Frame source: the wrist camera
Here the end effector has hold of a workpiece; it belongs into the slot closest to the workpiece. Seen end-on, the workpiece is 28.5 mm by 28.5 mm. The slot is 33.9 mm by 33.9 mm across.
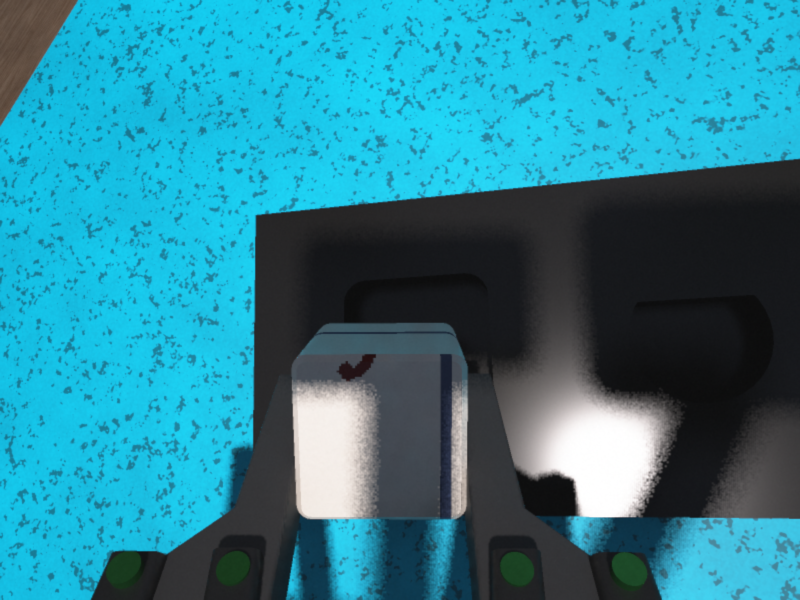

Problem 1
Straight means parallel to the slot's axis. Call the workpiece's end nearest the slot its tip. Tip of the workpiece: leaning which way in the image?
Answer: Left
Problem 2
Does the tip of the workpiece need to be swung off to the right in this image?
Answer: Yes.
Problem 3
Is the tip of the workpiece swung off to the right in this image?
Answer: No.
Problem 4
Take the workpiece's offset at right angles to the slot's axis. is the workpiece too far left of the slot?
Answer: yes
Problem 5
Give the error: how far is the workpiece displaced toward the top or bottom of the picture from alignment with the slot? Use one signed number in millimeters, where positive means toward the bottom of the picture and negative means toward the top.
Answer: +8.6 mm
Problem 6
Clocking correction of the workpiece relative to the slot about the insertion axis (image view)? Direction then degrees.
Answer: CCW 3 deg
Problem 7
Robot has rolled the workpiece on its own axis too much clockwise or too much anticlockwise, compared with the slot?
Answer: clockwise
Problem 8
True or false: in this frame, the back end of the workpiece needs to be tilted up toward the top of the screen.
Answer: True
